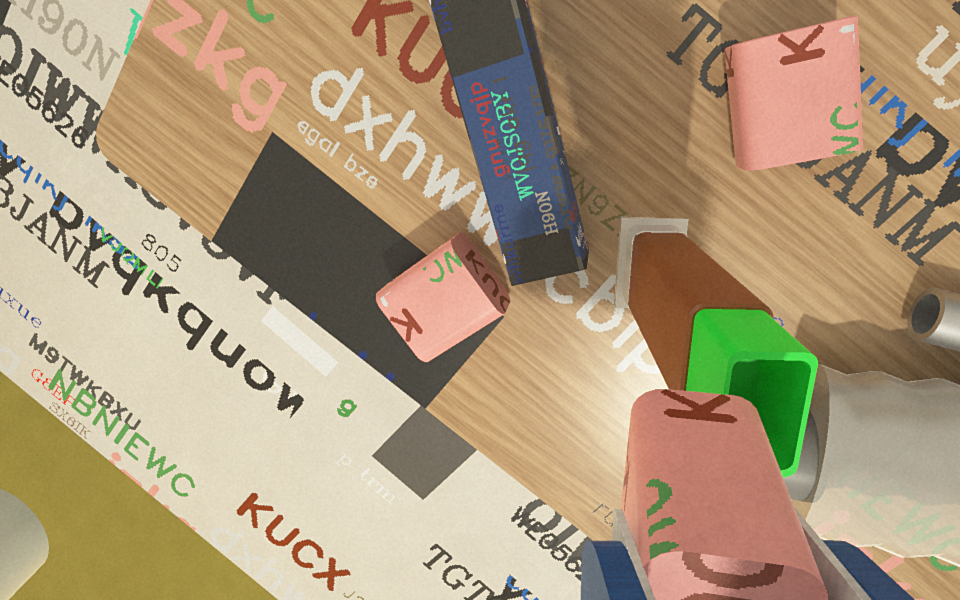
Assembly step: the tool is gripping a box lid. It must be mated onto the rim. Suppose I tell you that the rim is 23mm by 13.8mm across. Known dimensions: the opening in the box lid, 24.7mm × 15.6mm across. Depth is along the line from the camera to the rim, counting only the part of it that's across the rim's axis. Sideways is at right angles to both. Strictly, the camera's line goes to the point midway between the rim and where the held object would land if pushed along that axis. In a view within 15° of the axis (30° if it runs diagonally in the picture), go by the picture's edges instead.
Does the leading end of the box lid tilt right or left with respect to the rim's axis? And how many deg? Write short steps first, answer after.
Leading end at [686, 463]
20 mm back along its center line: [703, 564]
If it were straight, that would be at [725, 554]
The difference has a component of 24.4 px left
At about 7.62 px/mm, that's 24.4 / 7.62 = 3.2 mm
Its back end leans asin(3.2 / 20) = 9° that way, so its leading end points right
=> Right, 9°

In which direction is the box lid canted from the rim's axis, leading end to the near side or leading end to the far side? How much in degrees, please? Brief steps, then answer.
Leading end at [686, 463]
20 mm back along its center line: [703, 564]
If it were straight, that would be at [725, 554]
The difference has a component of 2.3 px to the far side
At about 6.31 px/mm, that's 2.3 / 6.31 = 0.4 mm
Its back end leans asin(0.4 / 20) = 1° that way, so its leading end points to the near side
=> Near side, 1°

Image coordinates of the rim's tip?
[763, 416]

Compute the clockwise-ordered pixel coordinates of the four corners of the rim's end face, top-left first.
[729, 350], [820, 353], [795, 477], [711, 474]

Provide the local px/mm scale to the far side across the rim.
5.4
